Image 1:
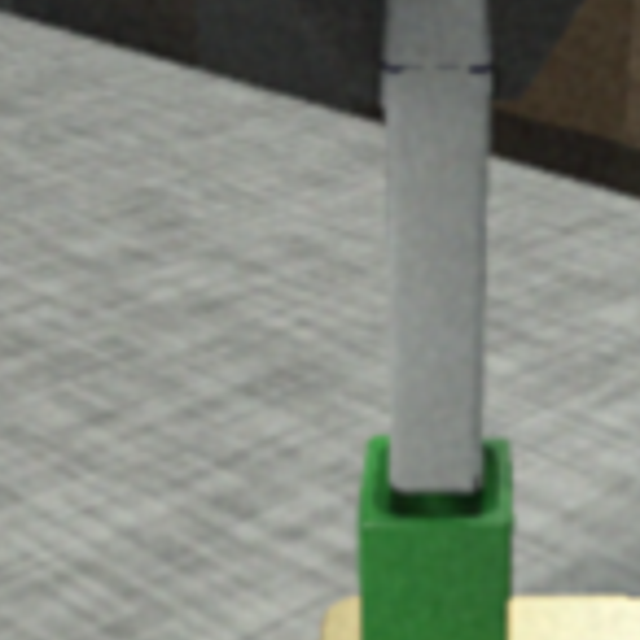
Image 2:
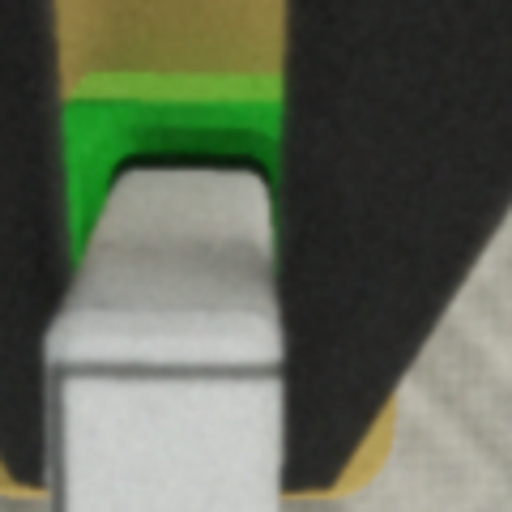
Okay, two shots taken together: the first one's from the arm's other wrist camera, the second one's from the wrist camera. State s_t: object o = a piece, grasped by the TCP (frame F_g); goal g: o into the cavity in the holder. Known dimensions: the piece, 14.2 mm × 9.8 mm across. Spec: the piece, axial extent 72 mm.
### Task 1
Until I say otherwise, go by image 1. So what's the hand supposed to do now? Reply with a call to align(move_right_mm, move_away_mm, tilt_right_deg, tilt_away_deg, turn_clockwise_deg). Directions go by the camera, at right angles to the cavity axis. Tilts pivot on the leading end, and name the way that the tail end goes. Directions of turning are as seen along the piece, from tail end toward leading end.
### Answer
align(0.0, -0.4, 0, 0, 0)
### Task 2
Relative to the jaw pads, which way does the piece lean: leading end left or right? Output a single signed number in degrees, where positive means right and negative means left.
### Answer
0
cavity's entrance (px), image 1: (437, 477)
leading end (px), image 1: (437, 465)
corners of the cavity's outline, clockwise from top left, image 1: (392, 446), (484, 447), (485, 511), (385, 510)
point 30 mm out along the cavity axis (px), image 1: (437, 216)
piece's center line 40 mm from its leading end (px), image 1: (438, 103)
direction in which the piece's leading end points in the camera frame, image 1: [-0.01, 0.83, 0.56]
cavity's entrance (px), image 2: (189, 282)
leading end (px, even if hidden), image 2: (189, 291)
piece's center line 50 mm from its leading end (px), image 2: (173, 413)
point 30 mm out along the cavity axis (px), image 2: (181, 349)
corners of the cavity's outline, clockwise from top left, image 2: (105, 153), (275, 155), (270, 407), (107, 405)
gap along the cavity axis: 1.3 mm
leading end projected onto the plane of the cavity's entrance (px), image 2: (189, 289)
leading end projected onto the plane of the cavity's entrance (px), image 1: (437, 476)
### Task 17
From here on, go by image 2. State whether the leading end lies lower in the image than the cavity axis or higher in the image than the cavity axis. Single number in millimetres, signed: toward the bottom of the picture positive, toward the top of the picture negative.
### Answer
+0.4
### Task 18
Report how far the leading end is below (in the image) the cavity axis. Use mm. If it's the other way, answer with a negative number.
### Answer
+0.4
